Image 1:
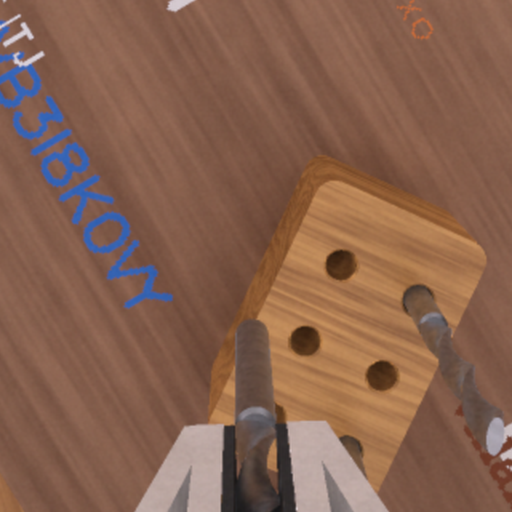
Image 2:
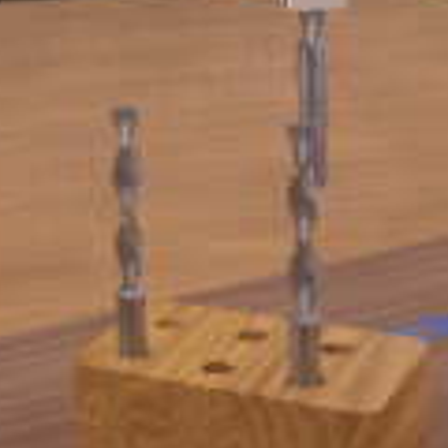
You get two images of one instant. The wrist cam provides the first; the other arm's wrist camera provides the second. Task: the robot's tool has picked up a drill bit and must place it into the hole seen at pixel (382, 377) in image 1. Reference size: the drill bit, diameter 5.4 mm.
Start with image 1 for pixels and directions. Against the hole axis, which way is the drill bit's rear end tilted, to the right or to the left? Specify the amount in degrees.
0°
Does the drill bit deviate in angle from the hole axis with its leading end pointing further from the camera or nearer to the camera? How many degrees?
0°
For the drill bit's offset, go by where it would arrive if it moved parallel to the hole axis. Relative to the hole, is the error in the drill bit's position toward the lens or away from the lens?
Toward the lens
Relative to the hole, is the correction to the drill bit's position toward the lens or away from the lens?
Away from the lens
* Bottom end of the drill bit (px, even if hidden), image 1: [252, 333]
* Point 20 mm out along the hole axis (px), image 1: [403, 434]
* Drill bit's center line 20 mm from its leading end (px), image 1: [254, 396]
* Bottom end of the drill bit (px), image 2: [313, 185]
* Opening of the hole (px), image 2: [216, 366]
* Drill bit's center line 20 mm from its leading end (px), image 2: [312, 84]
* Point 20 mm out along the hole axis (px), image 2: [213, 261]
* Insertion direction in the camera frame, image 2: [0.05, 0.98, 0.19]
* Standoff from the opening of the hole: 26.1 mm
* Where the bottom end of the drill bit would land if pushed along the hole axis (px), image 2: [314, 312]
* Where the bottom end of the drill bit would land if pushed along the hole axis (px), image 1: [249, 275]
